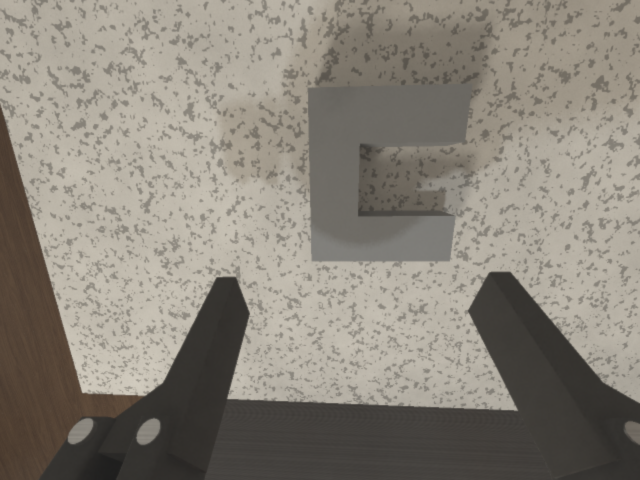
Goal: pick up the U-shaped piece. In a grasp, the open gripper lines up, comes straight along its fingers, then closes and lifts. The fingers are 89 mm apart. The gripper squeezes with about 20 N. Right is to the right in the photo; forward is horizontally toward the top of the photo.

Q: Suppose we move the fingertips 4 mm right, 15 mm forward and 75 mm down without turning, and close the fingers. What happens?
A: A finger hits the U-shaped piece on the way in.

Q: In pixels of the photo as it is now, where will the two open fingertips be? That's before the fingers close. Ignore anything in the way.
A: (284, 222) and (421, 218)

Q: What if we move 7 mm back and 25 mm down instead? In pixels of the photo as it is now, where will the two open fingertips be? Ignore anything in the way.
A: (260, 285) and (445, 282)

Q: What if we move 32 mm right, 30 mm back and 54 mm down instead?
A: (326, 300) and (472, 298)

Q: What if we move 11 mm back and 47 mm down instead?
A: (271, 275) and (427, 272)

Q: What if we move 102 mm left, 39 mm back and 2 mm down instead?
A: (29, 369) and (222, 369)

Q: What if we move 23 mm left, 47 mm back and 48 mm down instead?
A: (238, 328) and (382, 327)

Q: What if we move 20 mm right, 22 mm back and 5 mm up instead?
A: (293, 355) and (530, 354)

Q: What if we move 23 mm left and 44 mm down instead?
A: (229, 258) and (389, 255)
